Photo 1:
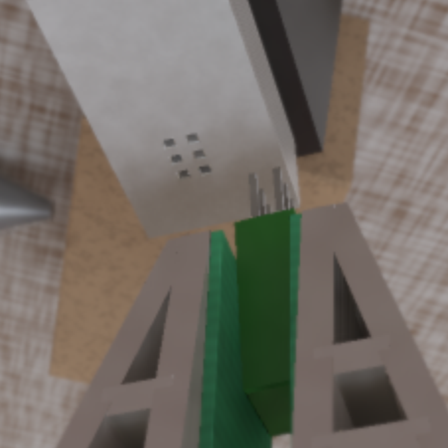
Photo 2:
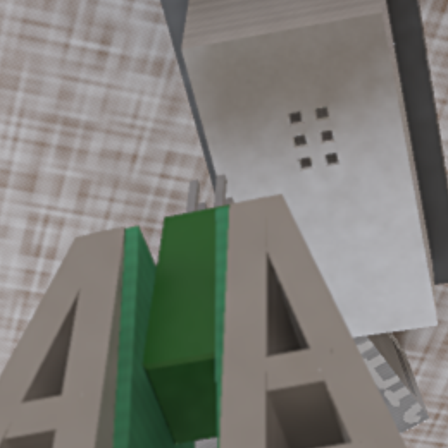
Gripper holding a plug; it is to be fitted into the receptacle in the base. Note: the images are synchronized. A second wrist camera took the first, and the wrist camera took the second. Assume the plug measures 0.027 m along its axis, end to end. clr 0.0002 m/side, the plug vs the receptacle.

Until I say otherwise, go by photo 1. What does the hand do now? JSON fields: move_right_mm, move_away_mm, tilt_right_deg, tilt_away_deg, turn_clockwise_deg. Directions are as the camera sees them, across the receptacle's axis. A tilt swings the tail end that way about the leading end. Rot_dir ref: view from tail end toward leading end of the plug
{"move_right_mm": -8.7, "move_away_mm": 2.6, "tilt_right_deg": 0, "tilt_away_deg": 0, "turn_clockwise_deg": 2}
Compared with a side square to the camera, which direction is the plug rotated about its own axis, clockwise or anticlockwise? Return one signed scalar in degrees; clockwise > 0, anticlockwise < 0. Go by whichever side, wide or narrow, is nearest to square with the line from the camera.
-13.0
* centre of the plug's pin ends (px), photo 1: [271, 188]
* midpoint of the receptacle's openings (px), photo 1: [187, 157]
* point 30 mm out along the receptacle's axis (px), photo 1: [193, 390]
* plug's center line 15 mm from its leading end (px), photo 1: [280, 305]
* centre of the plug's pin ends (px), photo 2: [216, 203]
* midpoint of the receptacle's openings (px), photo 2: [313, 138]
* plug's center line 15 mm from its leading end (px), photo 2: [205, 305]
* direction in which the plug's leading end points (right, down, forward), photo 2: [0.07, -0.63, 0.77]
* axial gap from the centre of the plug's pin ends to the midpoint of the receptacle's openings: 7.5 mm
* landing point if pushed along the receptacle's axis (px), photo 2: [220, 159]
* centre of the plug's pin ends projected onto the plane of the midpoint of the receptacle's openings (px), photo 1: [268, 136]
